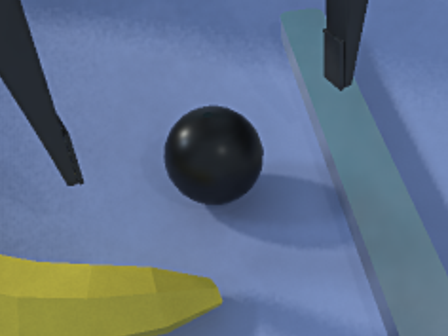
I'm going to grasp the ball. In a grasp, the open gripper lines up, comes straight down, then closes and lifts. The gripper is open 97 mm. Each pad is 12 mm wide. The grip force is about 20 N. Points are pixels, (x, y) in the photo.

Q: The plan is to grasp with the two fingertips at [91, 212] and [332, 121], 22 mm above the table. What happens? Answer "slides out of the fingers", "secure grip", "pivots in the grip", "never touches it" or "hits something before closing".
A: secure grip
